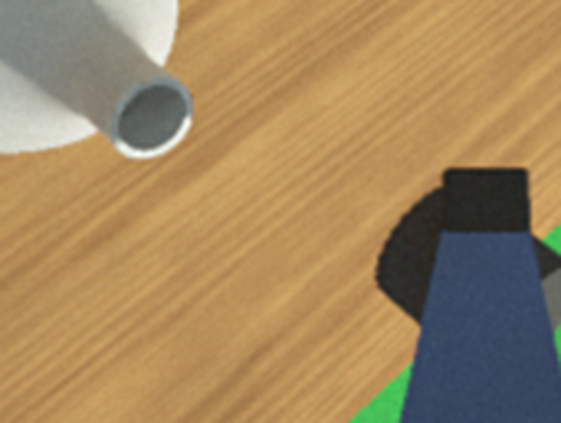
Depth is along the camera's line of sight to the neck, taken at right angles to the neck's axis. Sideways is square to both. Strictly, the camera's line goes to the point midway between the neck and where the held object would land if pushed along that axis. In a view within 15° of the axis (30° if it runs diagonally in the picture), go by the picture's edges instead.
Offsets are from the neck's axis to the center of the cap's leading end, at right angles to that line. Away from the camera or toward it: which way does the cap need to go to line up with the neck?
toward
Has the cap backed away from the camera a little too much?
Yes
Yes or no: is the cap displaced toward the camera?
No
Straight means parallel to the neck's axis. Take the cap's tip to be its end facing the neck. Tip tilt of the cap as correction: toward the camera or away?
As correction, the tip should be tilted 4° away from the camera.
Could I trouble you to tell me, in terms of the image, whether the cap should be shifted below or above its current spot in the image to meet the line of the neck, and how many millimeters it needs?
Below, 13.0 mm
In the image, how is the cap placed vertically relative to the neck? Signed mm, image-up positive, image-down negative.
+13.0 mm
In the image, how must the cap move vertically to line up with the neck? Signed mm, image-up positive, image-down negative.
-13.0 mm
